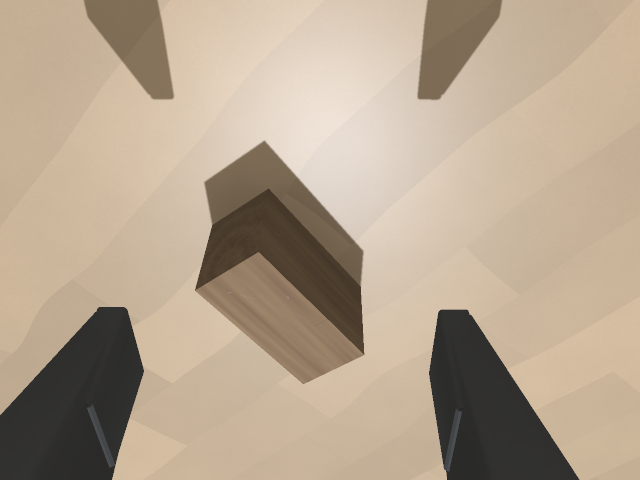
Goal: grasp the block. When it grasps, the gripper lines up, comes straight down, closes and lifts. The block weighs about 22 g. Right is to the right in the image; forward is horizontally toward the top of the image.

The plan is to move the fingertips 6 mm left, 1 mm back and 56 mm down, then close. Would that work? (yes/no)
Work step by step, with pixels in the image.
Open fingertips: [167, 200] and [387, 201]
Their height above the table: 10 mm
Way in: clear.
The fingers overlap it by 21 mm from their tips.
They only catch its edge, so the first finger pushes it aside.
Answer: no

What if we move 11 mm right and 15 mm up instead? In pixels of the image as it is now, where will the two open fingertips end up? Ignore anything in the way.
[173, 397] and [500, 400]

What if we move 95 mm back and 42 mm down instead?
[212, 435] and [389, 437]
